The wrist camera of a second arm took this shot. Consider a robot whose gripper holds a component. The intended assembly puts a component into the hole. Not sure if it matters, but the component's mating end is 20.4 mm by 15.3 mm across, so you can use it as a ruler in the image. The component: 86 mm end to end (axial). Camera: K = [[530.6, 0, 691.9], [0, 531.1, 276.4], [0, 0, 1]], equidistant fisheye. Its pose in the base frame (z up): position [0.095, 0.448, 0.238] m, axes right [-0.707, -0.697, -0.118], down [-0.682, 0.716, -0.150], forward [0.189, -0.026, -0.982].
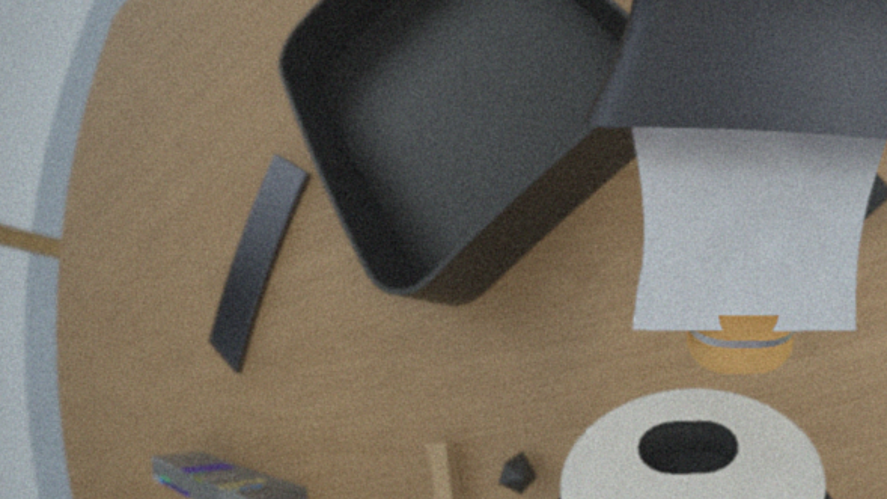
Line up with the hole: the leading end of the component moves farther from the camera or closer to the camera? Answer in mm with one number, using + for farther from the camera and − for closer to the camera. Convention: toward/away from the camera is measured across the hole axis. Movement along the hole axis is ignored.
-8.0
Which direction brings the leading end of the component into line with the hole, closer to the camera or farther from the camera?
Closer
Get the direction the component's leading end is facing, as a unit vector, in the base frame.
[-0.50, 0.64, -0.58]
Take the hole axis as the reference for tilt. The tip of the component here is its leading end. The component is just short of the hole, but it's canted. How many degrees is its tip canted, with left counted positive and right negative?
+3°
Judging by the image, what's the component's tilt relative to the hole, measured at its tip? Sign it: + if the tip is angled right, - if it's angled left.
-3°
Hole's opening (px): (688, 446)
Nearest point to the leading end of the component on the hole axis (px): (686, 377)
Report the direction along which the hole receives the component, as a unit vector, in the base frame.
[-0.53, 0.61, -0.59]
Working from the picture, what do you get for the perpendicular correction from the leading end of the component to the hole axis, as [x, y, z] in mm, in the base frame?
[3.4, 9.9, 7.2]
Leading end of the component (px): (738, 352)
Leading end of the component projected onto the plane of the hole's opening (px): (735, 419)
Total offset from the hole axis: 12.8 mm
